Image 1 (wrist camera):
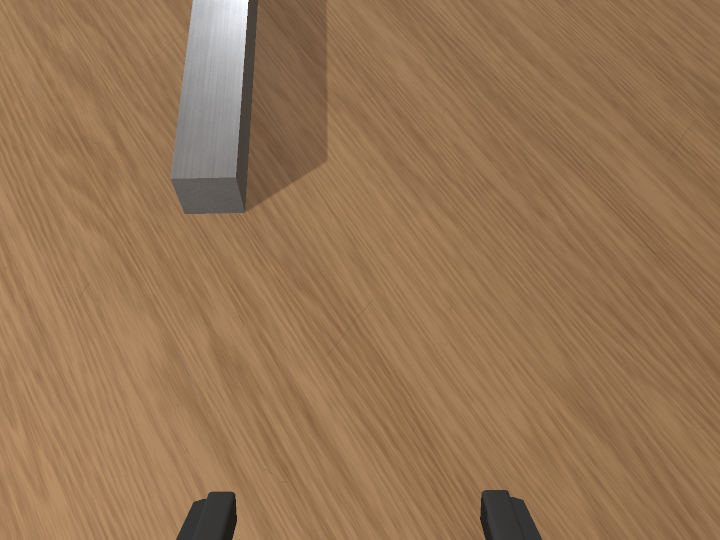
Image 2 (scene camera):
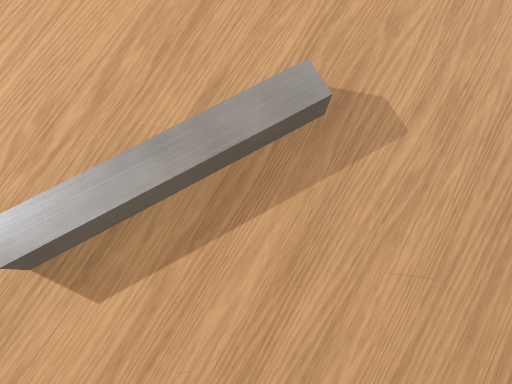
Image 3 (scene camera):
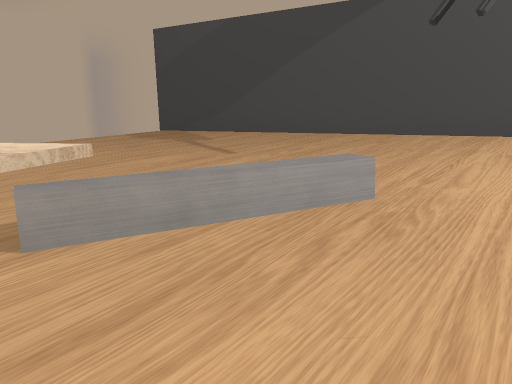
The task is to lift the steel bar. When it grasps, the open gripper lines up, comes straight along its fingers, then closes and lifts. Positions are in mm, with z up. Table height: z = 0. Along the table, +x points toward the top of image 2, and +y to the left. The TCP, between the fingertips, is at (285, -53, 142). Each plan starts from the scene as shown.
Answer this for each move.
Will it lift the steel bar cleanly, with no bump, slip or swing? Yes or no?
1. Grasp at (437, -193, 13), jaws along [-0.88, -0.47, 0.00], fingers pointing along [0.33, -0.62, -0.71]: No
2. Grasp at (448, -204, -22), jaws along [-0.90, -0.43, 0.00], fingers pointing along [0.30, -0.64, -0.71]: No
